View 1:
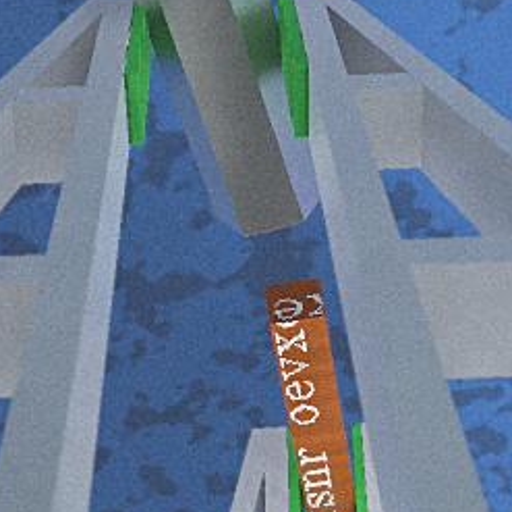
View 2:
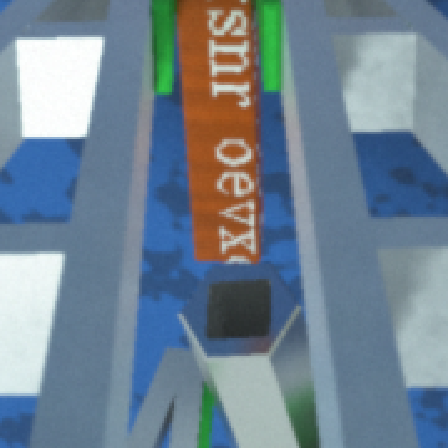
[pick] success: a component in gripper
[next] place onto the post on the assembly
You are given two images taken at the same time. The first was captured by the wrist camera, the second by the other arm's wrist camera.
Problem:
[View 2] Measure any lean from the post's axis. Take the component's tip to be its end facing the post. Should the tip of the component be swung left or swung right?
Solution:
It should be swung right.

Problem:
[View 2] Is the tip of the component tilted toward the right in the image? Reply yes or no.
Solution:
no

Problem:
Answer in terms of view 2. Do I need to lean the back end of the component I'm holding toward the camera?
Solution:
Yes.

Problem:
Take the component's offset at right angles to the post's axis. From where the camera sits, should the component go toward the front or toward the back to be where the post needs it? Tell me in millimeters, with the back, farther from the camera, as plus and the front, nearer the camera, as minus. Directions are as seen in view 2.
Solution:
-1 mm

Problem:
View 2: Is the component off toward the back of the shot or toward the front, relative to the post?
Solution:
Toward the back

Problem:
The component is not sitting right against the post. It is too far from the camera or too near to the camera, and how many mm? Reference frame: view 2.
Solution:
Too far from the camera, by 1 mm.
